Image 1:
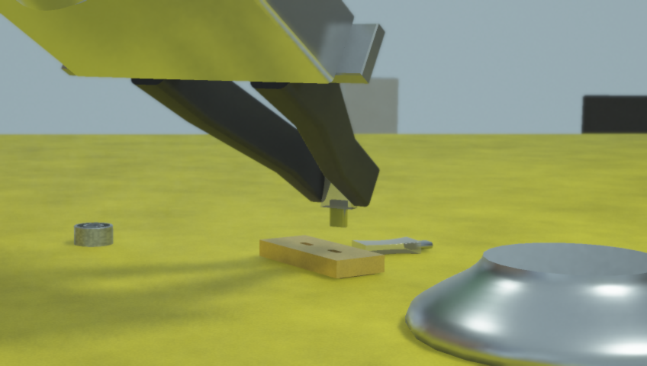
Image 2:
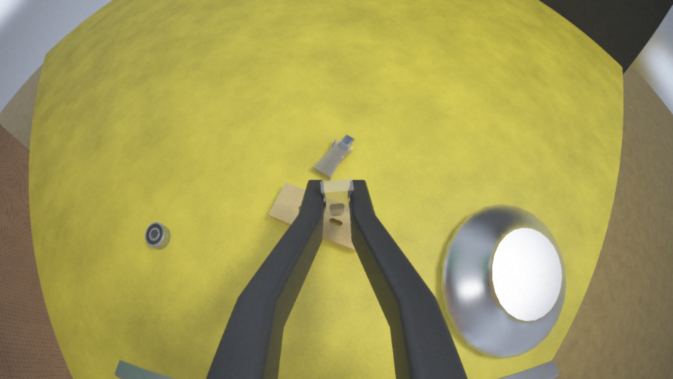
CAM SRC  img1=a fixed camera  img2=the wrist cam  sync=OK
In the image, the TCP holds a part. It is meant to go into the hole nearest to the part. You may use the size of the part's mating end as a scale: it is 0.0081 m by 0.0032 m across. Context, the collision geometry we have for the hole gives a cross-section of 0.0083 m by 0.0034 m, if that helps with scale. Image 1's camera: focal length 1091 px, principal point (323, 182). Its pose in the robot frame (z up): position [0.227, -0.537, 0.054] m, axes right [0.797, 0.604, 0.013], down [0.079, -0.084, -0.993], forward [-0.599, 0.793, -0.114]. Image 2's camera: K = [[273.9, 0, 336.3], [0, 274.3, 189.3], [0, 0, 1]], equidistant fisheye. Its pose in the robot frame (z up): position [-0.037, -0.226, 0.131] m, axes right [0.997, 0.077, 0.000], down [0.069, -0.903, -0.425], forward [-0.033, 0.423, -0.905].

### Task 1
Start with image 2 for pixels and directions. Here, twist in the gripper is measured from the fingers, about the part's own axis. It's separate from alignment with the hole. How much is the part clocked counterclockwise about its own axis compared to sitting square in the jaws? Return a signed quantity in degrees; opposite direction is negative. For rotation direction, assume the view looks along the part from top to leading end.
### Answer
6
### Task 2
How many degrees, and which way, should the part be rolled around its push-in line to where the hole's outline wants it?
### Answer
28° clockwise.
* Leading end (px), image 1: (338, 226)
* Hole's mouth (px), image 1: (334, 251)
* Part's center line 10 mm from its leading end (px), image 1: (338, 202)
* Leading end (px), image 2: (336, 213)
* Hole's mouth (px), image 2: (335, 222)
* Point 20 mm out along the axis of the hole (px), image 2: (335, 210)
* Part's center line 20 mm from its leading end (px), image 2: (336, 199)
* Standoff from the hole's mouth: 10 mm
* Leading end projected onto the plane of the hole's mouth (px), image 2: (336, 219)
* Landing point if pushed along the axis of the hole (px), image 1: (338, 250)
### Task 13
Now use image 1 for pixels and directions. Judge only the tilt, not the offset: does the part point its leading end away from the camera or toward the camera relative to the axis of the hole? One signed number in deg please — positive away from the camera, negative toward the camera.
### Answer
0
